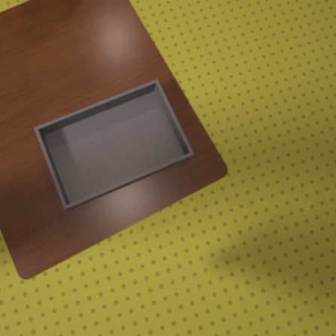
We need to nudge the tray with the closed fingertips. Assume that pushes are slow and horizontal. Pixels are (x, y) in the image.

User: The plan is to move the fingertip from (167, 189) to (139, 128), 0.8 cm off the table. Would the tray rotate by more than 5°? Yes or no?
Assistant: Yes
